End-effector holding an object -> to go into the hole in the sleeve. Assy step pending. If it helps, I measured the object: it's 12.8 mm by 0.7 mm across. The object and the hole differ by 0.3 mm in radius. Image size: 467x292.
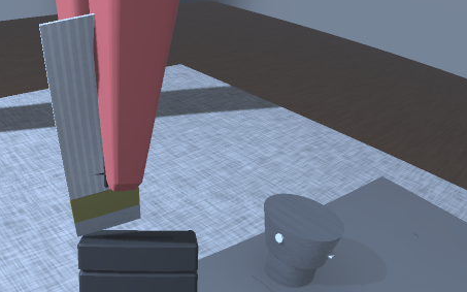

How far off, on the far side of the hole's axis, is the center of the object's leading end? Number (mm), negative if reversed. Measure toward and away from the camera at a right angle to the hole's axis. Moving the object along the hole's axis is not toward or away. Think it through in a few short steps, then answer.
Tip at [108, 226], hole at [138, 237]
Gap along the axis ≈ 1.7 mm
Pushed straight in, it lands at [109, 235]
Its miss has a component of 2.5 px to the far side
Scale that way ≈ 1.54 px/mm
Offset = 2.5 / 1.54 = 1.6 mm
=> 1.6
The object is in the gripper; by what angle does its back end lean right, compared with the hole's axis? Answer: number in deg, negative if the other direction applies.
-3
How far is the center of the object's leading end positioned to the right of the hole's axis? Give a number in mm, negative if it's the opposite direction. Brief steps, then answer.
Tip at [108, 226], hole at [138, 237]
Gap along the axis ≈ 1.7 mm
Pushed straight in, it lands at [109, 235]
Its miss has a component of 29.4 px left
Scale that way ≈ 5.22 px/mm
Offset = 29.4 / 5.22 = 5.6 mm
=> -5.6
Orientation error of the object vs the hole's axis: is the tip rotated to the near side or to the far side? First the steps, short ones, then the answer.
If it were straight, the object would be seen about 74° from end-on
It's seen about 41° from end-on
Its back end leans 74 - 41 = 33° to the near side, so its tip points to the far side
=> far side
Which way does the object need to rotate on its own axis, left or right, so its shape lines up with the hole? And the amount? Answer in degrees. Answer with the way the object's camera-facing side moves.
22° left
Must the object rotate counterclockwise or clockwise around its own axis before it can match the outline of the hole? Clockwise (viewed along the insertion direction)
clockwise
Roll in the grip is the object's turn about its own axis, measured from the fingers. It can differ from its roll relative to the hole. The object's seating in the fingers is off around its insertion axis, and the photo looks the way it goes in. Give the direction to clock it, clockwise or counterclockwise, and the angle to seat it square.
counterclockwise, 4°
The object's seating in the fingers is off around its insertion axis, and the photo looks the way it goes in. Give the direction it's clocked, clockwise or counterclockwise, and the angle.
clockwise, 4°
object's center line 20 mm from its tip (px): [98, 147]
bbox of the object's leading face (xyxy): [76, 215, 140, 237]
